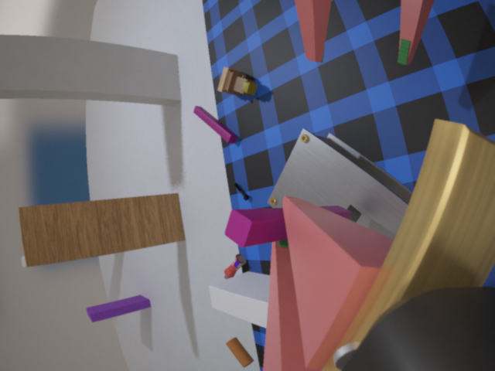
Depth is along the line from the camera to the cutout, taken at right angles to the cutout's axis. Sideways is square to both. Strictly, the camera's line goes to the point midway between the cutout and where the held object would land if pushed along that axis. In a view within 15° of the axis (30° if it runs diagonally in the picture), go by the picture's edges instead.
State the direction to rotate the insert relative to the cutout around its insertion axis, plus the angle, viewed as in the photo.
clockwise, 14°
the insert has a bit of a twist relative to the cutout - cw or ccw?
ccw
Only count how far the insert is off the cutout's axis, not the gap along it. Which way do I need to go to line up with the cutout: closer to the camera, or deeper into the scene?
Deeper into the scene.
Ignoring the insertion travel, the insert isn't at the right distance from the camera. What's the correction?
Move it farther from the camera.
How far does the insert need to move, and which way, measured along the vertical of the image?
1.7 mm toward the bottom
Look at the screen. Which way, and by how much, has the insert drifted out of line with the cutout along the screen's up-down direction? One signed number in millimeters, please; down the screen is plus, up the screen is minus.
-1.7 mm
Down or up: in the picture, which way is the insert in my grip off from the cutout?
up
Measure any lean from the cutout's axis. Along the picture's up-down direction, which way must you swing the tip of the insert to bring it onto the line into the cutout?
Upward
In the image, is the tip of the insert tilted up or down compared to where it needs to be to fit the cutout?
down
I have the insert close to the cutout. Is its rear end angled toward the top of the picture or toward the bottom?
Top
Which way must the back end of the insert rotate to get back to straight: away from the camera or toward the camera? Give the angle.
Away from the camera, 6°
